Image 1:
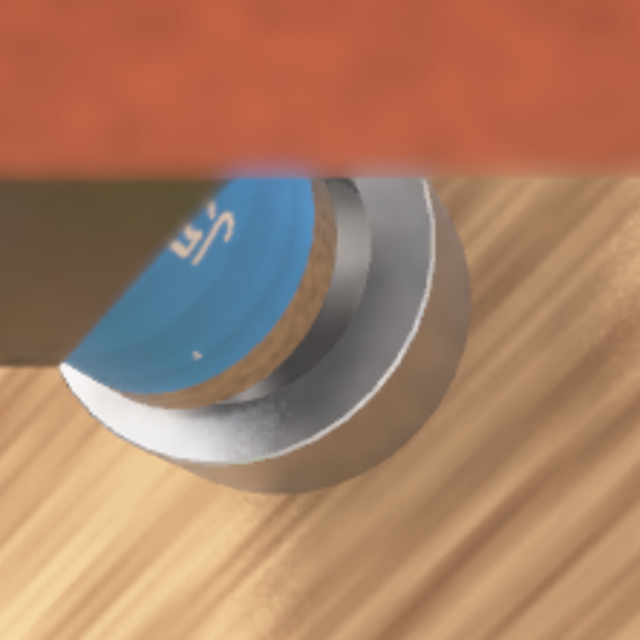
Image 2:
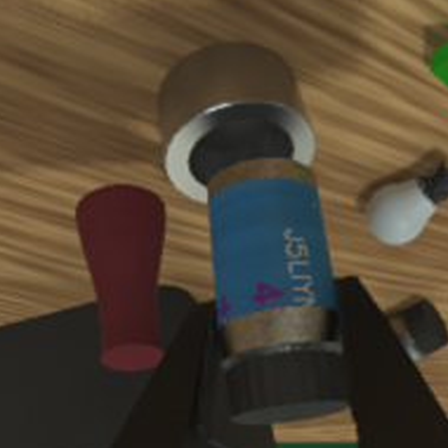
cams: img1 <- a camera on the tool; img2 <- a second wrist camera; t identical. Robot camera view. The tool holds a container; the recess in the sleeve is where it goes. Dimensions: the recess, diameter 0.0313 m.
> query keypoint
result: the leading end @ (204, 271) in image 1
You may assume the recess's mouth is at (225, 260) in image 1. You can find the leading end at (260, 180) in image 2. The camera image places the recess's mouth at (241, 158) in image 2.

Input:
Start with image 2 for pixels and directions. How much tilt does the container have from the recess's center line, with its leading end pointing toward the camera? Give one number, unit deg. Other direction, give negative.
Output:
9
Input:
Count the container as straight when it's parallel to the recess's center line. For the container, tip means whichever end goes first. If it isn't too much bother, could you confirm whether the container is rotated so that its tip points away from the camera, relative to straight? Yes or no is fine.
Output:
No
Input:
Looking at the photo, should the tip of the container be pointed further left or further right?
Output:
It should be pointed further left.
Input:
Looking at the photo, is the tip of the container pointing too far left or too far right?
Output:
It's pointing too far right.
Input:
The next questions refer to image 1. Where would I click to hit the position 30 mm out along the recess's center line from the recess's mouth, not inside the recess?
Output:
(135, 179)
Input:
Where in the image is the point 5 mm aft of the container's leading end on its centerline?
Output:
(182, 254)
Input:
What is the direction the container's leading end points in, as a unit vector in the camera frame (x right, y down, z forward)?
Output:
[0.53, 0.17, 0.83]
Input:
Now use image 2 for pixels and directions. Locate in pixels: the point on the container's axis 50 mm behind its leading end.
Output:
(283, 355)
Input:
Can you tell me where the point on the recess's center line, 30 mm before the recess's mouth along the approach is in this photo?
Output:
(261, 242)
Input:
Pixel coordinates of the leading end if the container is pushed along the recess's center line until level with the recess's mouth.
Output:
(253, 153)
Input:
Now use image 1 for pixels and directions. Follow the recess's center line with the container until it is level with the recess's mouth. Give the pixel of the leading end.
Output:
(232, 294)
